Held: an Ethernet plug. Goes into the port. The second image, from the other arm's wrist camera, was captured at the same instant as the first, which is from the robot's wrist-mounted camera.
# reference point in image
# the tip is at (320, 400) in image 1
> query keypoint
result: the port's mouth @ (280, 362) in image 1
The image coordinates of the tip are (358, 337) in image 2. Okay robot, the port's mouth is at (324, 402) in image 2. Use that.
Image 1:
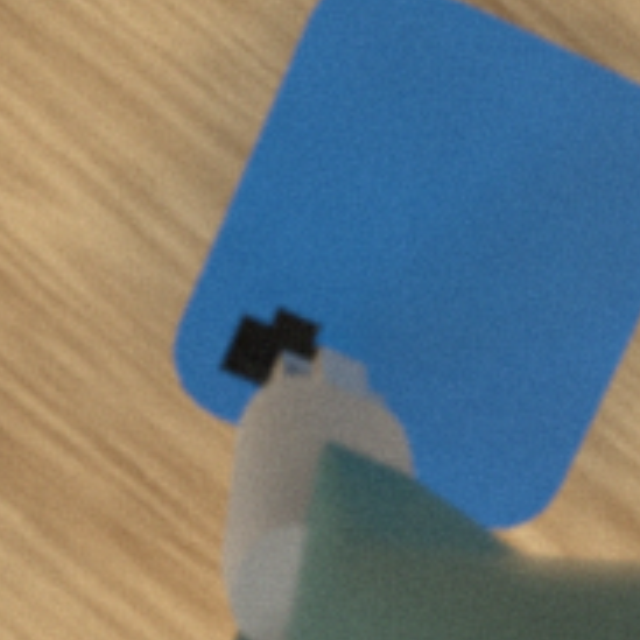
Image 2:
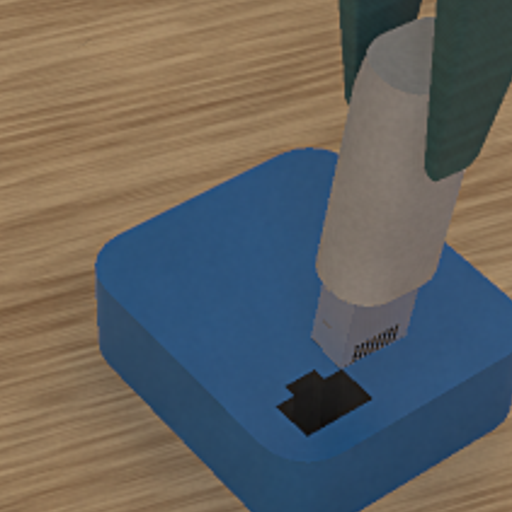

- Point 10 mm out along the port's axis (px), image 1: (280, 378)
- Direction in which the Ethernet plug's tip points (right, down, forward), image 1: [0.09, -0.33, 0.94]
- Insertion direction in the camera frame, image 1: [0.09, -0.22, 0.97]
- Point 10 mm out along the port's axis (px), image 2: (328, 354)
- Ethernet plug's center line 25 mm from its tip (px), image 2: (389, 214)
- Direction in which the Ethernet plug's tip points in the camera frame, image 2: [-0.13, 0.59, 0.80]
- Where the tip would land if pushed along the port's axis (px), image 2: (352, 388)
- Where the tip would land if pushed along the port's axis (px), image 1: (318, 382)
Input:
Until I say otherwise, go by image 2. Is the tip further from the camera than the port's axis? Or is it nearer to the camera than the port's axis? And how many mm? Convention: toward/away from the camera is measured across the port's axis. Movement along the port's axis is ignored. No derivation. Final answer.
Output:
3 mm further
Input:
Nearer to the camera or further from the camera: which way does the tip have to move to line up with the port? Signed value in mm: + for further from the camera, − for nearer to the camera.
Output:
-3
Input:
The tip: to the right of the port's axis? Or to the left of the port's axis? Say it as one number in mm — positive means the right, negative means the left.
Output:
+4
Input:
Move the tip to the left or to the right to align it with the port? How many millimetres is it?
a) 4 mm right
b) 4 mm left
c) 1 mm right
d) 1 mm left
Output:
b
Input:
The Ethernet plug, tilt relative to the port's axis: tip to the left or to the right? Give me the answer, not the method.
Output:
Left
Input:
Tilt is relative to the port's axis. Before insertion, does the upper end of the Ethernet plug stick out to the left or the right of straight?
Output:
right
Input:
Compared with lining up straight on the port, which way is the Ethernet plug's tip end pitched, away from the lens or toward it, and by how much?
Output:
Away from the lens, 3.0°
